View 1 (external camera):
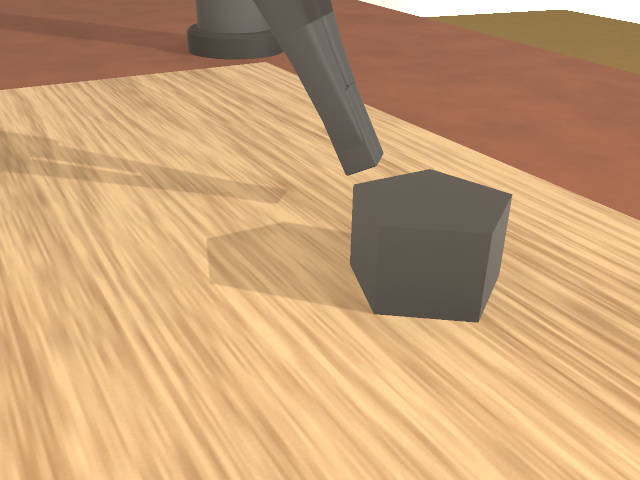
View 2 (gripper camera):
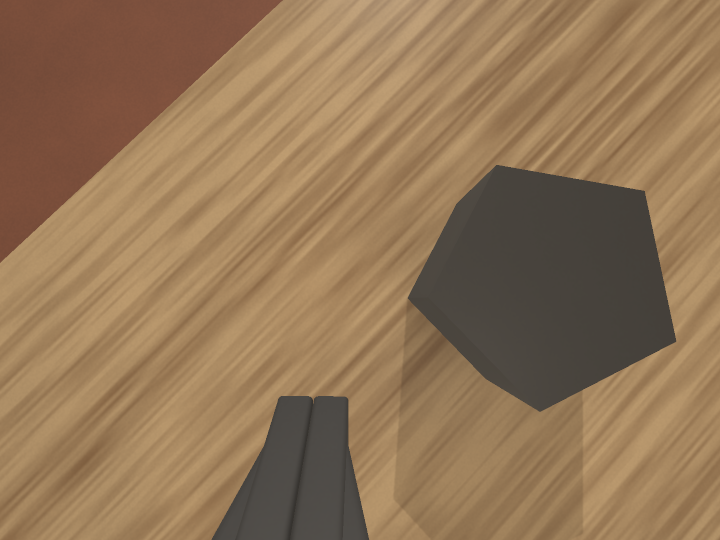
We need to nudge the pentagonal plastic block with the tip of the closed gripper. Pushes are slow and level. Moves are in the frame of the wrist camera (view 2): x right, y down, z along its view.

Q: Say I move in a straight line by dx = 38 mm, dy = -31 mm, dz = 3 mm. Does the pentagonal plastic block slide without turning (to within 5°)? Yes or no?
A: No
